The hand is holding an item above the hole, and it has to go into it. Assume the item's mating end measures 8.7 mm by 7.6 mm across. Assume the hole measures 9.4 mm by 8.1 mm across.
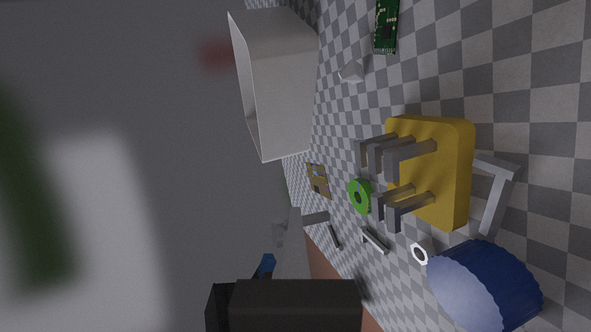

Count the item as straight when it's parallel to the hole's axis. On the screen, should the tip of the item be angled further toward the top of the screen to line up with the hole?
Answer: Yes

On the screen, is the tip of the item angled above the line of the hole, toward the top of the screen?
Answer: No

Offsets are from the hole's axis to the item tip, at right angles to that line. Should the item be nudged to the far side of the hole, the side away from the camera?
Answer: No

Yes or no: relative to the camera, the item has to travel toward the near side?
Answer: Yes

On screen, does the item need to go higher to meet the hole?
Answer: Yes

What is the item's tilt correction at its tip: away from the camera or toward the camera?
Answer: The tip needs 10° toward the camera.
